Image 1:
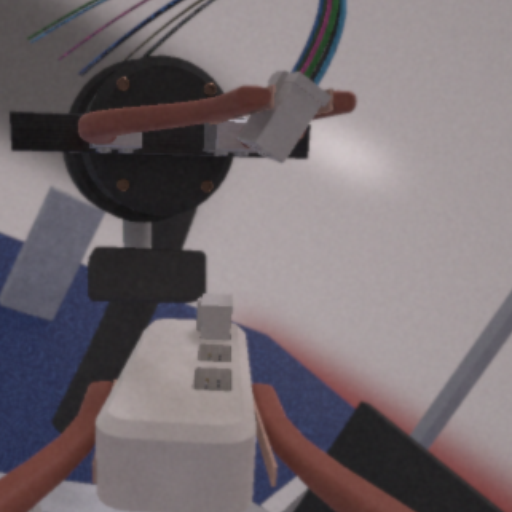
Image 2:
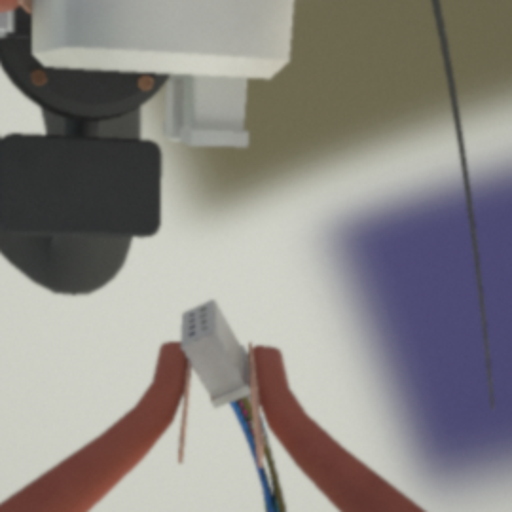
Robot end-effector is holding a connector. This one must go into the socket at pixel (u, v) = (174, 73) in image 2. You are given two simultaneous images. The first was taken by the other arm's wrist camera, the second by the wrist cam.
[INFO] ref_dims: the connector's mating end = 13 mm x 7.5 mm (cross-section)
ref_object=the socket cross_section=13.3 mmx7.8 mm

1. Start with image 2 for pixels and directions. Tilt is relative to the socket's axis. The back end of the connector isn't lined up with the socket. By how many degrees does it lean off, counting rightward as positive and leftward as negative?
+30°
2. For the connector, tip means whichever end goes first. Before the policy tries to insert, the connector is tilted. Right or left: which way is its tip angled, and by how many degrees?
Left, 30 degrees
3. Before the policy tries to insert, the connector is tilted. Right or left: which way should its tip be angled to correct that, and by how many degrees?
Right, 30 degrees
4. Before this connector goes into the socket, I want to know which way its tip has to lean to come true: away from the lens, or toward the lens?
Away from the lens
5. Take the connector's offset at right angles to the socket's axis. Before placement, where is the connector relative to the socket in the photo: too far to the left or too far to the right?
It's too far to the right.
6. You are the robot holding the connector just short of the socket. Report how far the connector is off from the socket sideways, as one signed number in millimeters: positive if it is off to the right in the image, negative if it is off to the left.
+6 mm
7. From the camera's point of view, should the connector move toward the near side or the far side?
Toward the near side.
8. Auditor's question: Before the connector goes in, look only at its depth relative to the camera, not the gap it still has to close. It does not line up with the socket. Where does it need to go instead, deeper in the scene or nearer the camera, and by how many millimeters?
Nearer the camera, 6 mm
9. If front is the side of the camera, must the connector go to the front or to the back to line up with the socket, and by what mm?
To the front, 6 mm.
